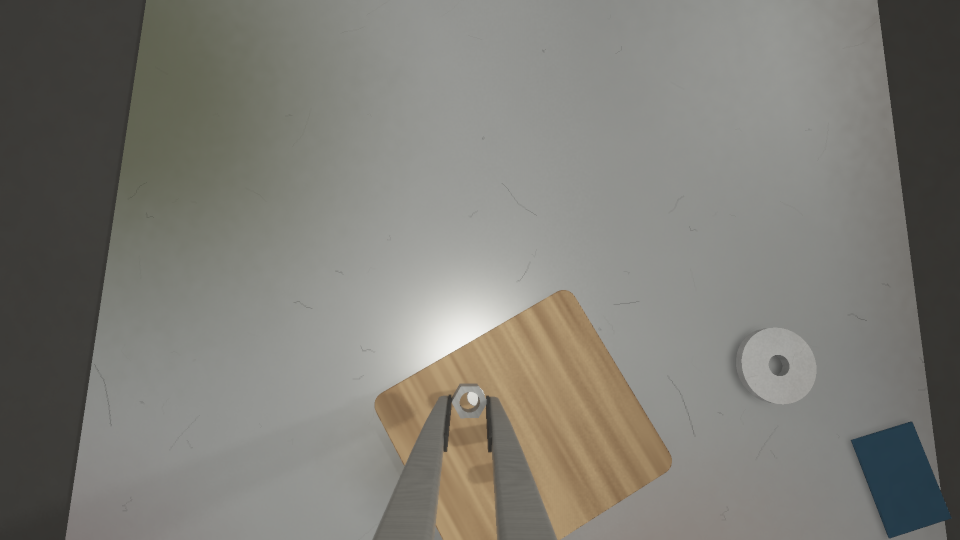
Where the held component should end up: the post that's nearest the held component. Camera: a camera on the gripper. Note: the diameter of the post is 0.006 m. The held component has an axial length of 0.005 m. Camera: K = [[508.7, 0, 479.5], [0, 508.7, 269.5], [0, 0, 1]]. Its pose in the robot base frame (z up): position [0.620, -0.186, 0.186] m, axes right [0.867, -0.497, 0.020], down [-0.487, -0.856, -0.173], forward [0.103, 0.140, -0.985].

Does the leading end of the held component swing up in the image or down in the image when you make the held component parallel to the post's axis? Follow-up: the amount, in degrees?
Down, 7 deg
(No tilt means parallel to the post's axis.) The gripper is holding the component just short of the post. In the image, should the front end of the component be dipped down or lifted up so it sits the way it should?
down
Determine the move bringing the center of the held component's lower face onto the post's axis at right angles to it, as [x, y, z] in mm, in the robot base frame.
[2.1, -1.3, 0.0]
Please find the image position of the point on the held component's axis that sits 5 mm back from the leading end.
x=469, y=402
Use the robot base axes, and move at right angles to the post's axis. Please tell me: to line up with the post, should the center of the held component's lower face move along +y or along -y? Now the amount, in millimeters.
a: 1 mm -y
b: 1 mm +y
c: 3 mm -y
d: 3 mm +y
a
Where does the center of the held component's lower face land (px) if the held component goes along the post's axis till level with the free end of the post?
x=468, y=396
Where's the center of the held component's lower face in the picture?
x=468, y=398
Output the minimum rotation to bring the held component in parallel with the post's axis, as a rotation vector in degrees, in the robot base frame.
[-9, -1, 0]
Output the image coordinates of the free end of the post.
x=475, y=397
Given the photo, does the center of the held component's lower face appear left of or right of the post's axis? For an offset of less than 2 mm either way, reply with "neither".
Left
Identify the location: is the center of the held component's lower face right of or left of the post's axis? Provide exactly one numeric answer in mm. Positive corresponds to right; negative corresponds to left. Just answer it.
-3
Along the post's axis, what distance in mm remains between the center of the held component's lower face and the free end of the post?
Can't tell exactly when looking along the axis: probably 0 to 14 mm. A look from the side would settle it.
